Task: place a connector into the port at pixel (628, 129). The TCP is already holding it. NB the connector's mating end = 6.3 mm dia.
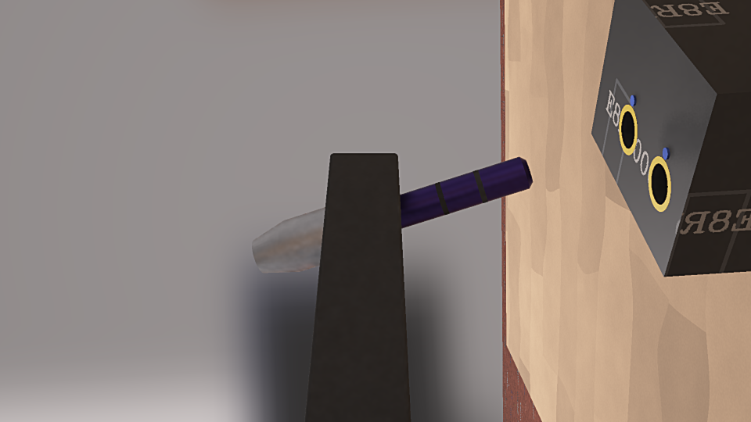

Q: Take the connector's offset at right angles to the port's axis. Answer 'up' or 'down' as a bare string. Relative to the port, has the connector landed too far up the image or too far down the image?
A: down
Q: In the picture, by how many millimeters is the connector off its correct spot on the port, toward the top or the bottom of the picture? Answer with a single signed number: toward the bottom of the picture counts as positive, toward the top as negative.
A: +7 mm
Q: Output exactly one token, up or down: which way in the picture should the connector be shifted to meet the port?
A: up
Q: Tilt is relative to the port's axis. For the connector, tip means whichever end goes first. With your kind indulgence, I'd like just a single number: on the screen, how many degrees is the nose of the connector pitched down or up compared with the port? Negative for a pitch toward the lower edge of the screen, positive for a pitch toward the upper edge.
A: +14.6°
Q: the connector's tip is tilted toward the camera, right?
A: yes
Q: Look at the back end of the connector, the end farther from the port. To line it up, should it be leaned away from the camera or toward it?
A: Toward it
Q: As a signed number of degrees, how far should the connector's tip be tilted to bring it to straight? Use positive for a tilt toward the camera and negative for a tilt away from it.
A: -8.5°
